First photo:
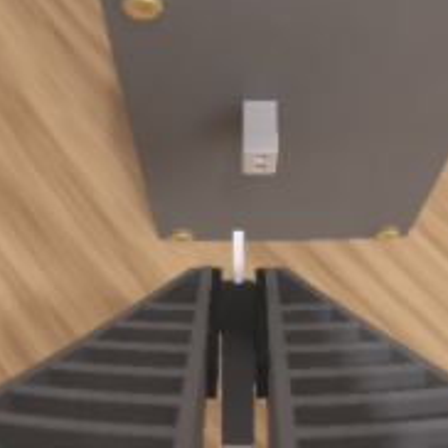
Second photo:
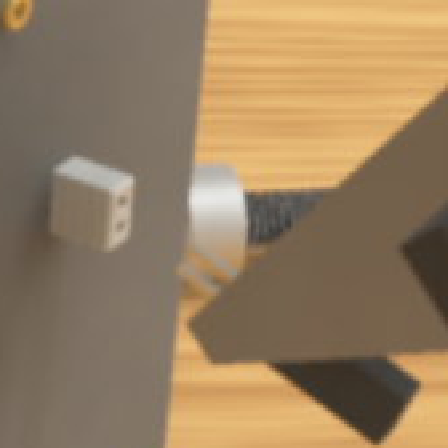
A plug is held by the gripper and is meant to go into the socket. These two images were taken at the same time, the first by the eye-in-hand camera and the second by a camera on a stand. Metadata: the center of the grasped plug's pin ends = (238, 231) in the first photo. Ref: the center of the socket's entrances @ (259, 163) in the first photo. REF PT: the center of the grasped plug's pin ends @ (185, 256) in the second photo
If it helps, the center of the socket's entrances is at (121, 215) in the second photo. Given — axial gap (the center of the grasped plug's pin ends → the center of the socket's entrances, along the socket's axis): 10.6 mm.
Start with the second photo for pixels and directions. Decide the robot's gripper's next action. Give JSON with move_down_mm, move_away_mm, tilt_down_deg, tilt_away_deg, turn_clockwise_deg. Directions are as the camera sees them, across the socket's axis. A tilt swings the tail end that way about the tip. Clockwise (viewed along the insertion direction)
{"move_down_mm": -2.1, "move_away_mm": 2.3, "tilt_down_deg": -17, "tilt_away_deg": -12, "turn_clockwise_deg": 0}
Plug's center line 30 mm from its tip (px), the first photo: (237, 430)
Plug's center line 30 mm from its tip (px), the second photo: (391, 409)
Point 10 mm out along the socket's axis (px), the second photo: (193, 241)
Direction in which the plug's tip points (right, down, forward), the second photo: [-0.78, -0.57, 0.26]
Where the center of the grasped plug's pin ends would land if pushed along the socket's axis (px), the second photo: (107, 229)
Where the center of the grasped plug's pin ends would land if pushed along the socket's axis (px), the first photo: (238, 164)
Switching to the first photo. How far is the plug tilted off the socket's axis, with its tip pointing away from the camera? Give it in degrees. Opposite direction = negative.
-20
